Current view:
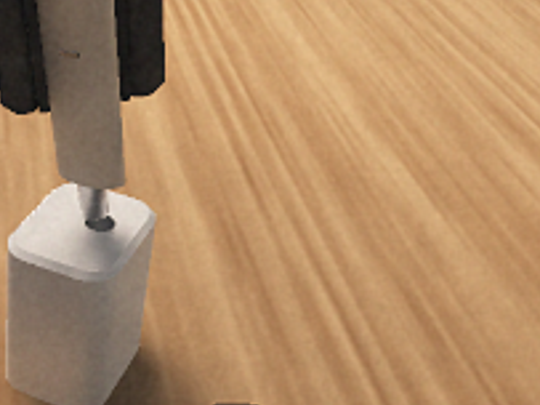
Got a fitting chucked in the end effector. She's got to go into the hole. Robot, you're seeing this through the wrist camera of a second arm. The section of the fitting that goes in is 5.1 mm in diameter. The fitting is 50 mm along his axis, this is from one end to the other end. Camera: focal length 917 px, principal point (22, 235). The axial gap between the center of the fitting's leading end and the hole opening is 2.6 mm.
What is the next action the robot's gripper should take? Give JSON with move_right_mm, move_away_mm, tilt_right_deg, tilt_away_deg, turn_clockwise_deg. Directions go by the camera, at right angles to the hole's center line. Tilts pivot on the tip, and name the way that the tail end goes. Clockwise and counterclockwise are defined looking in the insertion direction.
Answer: {"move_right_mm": 1.1, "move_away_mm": 0.4, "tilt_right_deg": 8, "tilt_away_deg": 7, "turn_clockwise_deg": 0}
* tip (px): (94, 211)
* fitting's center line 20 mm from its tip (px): (85, 119)
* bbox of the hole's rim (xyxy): [84, 213, 115, 231]
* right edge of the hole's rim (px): (115, 224)
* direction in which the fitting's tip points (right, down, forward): [0.13, 0.73, 0.67]
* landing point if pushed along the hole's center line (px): (93, 223)
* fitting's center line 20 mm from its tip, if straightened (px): (103, 111)
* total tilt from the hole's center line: 11 degrees
